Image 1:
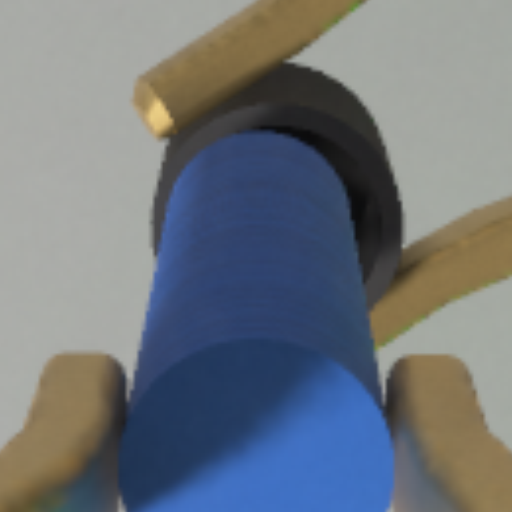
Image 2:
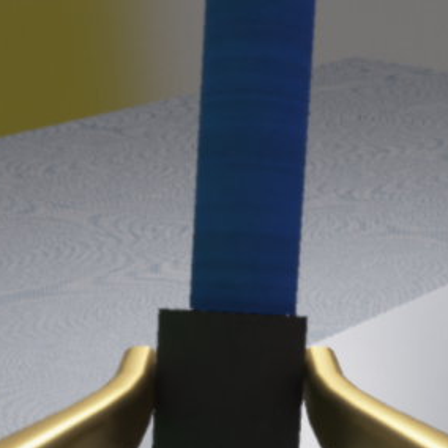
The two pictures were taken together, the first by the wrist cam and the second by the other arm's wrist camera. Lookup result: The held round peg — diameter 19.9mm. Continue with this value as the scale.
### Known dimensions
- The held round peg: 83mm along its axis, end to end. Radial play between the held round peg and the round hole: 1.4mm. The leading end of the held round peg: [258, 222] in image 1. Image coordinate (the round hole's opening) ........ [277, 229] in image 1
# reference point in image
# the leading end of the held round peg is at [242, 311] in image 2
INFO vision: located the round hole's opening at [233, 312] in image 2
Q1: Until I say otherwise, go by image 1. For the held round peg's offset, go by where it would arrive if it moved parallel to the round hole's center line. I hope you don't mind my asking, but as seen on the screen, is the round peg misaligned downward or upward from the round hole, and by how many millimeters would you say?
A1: Upward, 1 mm

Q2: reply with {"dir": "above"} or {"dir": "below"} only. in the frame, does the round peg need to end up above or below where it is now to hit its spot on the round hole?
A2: {"dir": "below"}

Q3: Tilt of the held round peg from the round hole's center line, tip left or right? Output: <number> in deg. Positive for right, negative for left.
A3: 0.1
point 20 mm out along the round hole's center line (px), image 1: [279, 273]
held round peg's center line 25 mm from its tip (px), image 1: [258, 277]
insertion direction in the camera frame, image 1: [-0.04, -0.30, 0.95]
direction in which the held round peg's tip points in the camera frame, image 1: [-0.03, -0.30, 0.95]
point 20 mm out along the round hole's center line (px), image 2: [239, 202]
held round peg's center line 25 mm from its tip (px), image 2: [250, 175]
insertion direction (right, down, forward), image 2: [-0.05, 1.00, 0.08]
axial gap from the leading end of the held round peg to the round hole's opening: 0 mm
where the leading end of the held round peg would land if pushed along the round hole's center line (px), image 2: [242, 312]
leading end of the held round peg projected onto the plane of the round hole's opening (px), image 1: [258, 222]

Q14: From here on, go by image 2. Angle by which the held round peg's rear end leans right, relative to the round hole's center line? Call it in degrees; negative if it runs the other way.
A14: 0.1
